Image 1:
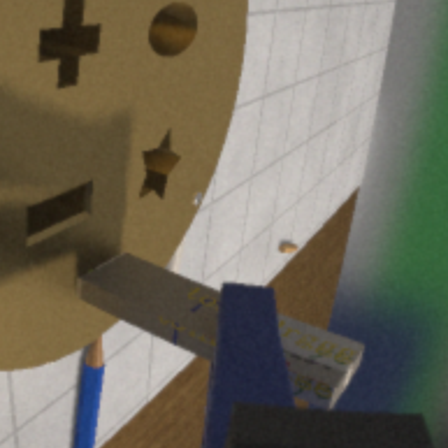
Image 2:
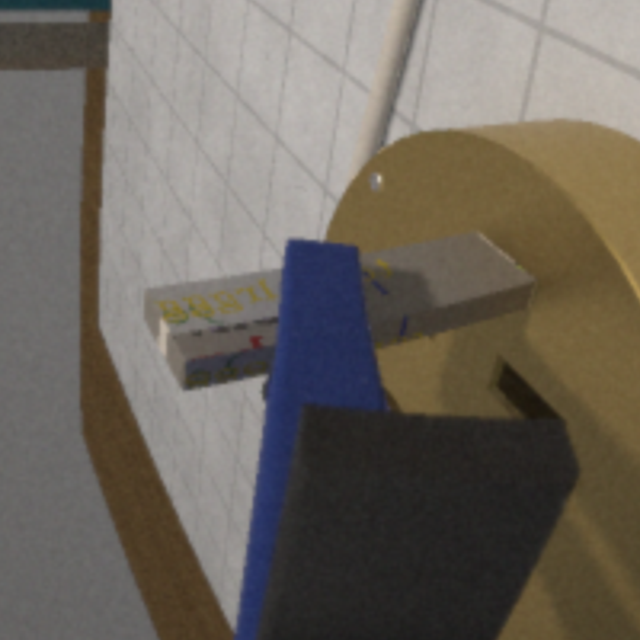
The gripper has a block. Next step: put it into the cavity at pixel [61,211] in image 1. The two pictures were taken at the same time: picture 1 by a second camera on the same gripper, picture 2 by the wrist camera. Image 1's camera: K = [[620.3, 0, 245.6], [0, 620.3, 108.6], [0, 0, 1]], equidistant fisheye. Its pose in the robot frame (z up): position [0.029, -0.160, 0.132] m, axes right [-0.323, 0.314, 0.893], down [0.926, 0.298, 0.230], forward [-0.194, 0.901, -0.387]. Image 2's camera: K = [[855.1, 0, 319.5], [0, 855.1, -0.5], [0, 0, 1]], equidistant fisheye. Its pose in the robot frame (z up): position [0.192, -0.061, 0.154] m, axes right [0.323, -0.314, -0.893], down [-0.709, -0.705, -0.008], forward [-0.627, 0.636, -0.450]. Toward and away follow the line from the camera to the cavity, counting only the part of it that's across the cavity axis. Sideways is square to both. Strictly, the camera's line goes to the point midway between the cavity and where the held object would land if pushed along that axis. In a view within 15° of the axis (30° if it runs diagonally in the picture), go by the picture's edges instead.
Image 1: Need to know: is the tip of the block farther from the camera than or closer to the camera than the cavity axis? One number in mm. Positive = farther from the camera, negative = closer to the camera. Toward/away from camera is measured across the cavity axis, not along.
29.5
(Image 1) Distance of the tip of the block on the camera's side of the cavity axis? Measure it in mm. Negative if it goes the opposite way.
-29.5
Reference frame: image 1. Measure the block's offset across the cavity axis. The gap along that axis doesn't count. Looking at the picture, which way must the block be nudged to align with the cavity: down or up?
Up
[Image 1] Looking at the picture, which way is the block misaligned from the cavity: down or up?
Down
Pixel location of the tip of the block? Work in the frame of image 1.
(100, 273)
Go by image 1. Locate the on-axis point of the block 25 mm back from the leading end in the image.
(171, 305)
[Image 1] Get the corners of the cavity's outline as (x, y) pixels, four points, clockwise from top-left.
(30, 210), (89, 185), (88, 213), (30, 240)
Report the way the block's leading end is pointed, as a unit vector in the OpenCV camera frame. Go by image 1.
[-0.88, -0.23, 0.42]
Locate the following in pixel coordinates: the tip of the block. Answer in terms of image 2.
(504, 267)
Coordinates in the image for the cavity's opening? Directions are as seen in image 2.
(525, 405)
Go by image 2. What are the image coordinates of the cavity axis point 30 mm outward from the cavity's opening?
(409, 440)
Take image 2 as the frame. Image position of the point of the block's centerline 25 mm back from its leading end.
(409, 290)
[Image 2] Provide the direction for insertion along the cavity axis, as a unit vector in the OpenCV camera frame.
[0.89, 0.01, 0.45]
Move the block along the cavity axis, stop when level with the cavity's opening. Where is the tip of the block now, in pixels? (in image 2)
(506, 267)
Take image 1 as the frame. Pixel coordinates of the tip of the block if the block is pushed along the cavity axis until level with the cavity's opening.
(99, 272)
